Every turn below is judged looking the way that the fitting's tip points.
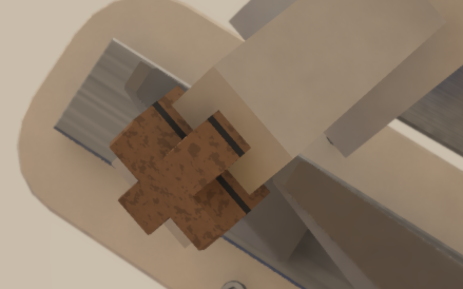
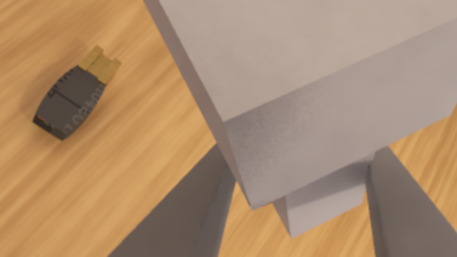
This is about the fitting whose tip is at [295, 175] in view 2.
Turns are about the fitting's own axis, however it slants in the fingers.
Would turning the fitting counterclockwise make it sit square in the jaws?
No

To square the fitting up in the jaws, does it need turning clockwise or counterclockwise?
Clockwise
